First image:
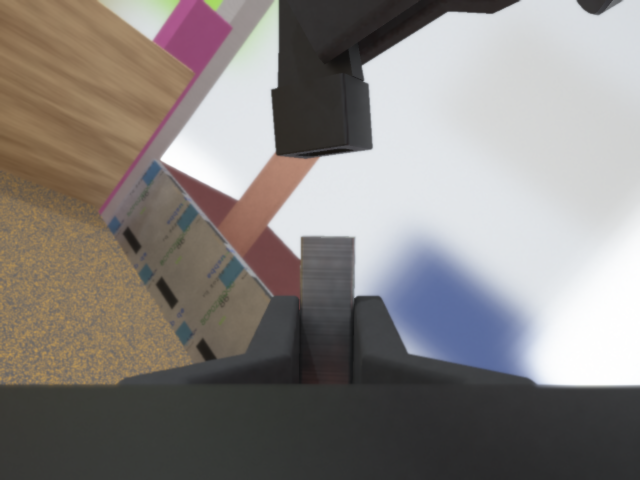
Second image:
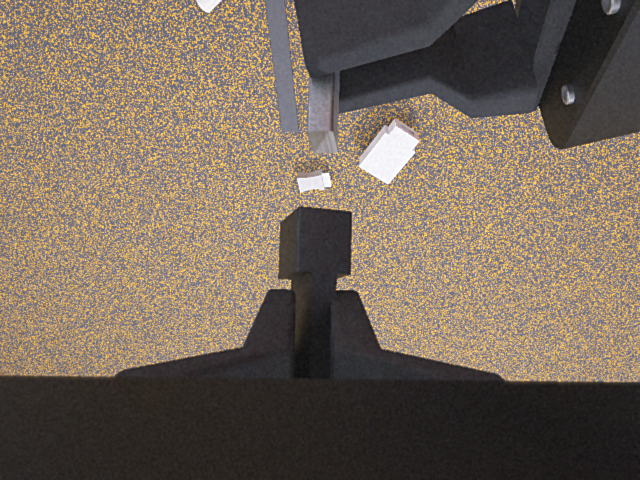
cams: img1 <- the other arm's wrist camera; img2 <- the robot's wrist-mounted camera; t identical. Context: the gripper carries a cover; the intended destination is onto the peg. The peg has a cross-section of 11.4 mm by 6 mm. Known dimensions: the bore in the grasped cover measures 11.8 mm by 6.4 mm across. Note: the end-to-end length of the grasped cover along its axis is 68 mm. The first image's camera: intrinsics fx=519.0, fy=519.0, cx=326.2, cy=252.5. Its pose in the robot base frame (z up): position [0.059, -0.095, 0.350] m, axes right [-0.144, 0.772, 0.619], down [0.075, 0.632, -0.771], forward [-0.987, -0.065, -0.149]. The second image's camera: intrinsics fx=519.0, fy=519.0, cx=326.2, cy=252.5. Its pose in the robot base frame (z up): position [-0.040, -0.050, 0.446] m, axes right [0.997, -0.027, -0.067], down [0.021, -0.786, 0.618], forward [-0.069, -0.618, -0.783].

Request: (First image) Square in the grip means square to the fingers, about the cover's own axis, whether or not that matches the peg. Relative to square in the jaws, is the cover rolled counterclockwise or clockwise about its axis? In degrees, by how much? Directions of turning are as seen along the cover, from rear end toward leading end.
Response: clockwise, 16.5°
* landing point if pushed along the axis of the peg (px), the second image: [317, 145]
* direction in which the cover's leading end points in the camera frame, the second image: [0.02, -0.99, 0.15]
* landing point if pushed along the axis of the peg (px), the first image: [323, 236]

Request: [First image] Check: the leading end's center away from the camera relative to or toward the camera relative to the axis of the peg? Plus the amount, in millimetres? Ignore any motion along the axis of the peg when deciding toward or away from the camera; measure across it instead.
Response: away, 1.6 mm
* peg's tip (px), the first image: [328, 236]
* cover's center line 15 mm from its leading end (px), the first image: [319, 80]

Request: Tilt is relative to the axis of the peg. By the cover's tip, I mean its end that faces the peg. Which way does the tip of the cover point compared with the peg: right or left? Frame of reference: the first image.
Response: Right

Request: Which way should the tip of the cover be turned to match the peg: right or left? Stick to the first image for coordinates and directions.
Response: Left
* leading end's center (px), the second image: [314, 216]
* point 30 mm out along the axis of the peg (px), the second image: [318, 268]
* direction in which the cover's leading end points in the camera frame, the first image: [0.07, 0.99, 0.07]

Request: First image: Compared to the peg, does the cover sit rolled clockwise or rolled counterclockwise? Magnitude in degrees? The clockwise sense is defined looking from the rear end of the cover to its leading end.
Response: clockwise, 25.3°

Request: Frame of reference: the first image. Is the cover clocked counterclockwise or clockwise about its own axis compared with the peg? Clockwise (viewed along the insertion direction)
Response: clockwise
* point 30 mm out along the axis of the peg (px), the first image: [330, 91]
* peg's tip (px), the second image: [322, 142]
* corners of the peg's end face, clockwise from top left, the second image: [305, 131], [332, 130], [338, 152], [313, 153]
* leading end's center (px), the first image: [324, 152]

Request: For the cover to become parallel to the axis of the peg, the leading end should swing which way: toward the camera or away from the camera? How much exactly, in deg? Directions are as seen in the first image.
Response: away, 0.8°

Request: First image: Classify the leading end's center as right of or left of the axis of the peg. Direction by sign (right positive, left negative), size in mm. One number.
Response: -1.1

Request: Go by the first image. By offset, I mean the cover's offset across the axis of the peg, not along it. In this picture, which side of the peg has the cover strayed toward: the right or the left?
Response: It has strayed toward the left.

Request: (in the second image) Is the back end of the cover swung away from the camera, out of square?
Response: Yes

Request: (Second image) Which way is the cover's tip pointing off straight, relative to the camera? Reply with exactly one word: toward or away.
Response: toward
